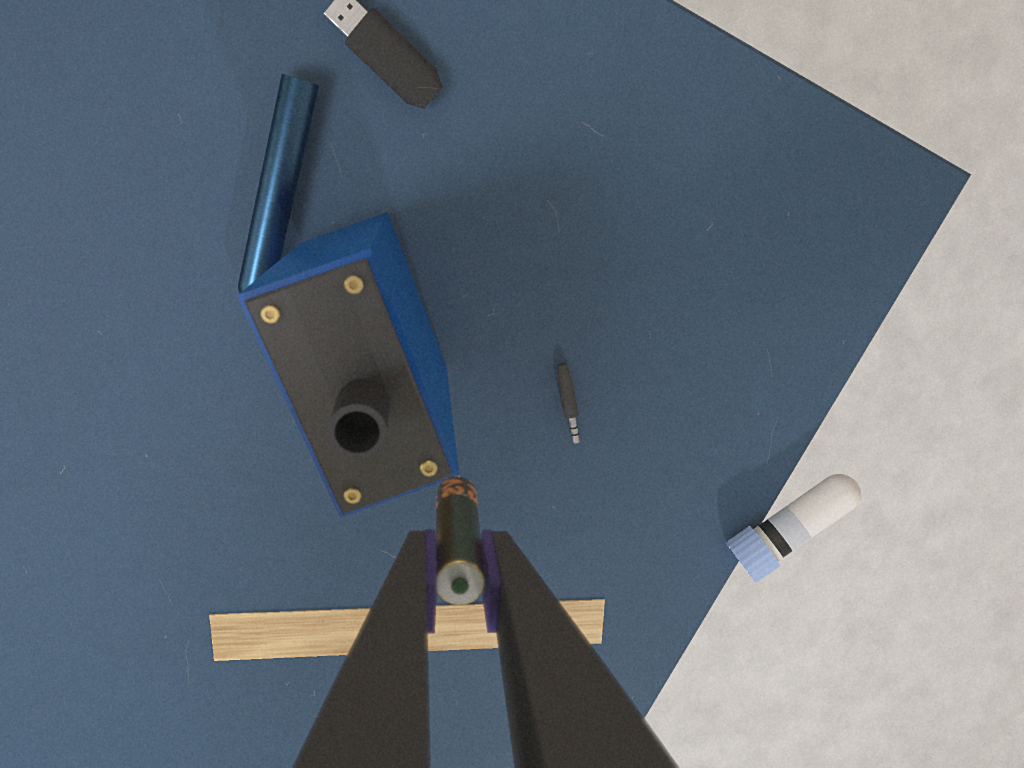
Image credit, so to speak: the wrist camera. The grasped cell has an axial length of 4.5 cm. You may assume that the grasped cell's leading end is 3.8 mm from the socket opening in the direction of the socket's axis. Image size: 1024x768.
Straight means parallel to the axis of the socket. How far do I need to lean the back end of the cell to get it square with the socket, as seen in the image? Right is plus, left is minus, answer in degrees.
2°
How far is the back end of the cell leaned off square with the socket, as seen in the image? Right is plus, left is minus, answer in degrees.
-2°
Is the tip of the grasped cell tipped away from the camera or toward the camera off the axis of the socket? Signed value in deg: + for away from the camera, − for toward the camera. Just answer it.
1
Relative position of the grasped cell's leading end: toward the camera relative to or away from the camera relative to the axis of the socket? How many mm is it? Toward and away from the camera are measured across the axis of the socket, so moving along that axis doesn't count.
Away, 15.1 mm
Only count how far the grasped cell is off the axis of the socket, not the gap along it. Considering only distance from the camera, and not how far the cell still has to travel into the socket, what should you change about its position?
Move it closer to the camera
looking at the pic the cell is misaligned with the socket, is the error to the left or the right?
to the right
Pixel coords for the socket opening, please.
x=357, y=432
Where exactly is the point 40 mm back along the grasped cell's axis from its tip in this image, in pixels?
x=459, y=574
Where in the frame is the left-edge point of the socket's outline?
x=334, y=431
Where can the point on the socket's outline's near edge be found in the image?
x=357, y=411
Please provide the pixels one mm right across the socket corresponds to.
3.9
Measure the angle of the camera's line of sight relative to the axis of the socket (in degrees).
22°
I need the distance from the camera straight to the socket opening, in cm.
19.9 cm
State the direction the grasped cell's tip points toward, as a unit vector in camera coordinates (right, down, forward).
[-0.09, -0.29, 0.95]
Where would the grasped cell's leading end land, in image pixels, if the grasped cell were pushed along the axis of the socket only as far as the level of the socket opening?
x=455, y=487
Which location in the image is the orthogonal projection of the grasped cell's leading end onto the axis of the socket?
x=356, y=437
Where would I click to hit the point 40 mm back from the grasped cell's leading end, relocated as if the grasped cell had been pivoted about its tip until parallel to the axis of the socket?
x=465, y=575
